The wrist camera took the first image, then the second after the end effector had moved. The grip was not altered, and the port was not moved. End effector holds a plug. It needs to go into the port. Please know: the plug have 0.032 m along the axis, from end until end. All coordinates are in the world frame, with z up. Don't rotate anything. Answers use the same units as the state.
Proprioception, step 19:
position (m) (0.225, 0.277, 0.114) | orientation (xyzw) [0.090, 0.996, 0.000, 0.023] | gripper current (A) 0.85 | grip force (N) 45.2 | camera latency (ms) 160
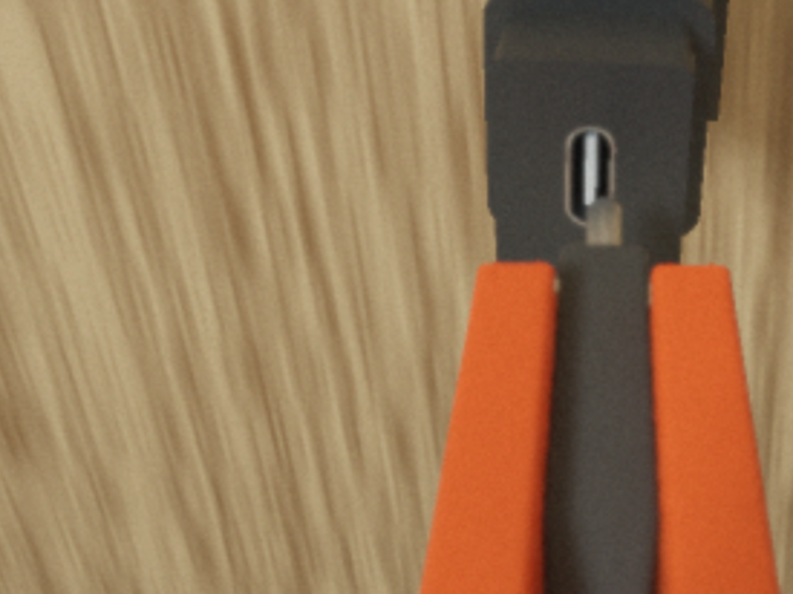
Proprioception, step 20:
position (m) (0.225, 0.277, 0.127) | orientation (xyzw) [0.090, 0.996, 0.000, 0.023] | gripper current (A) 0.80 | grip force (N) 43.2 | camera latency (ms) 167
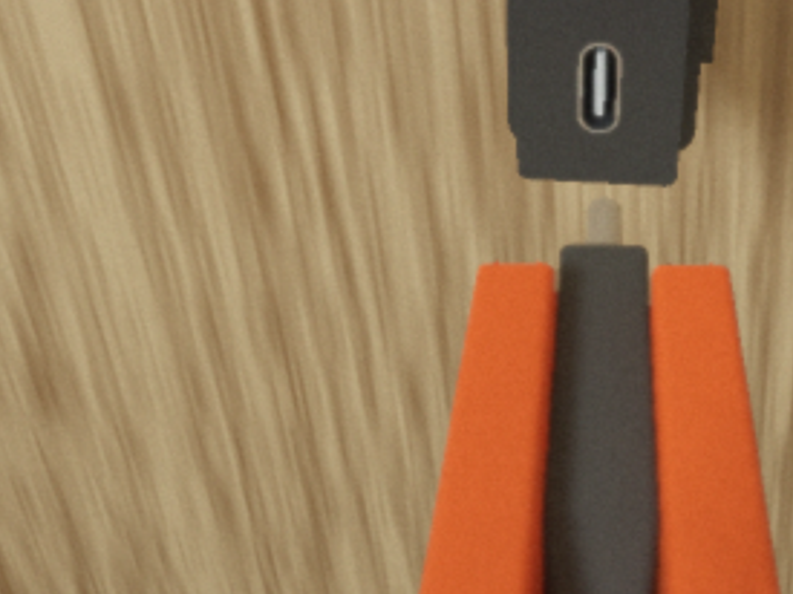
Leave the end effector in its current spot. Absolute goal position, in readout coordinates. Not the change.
(0.225, 0.277, 0.127)

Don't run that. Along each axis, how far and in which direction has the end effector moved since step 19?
(0.000, 0.000, 0.013)

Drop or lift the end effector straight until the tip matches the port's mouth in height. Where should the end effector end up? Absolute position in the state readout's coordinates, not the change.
(0.225, 0.277, 0.107)
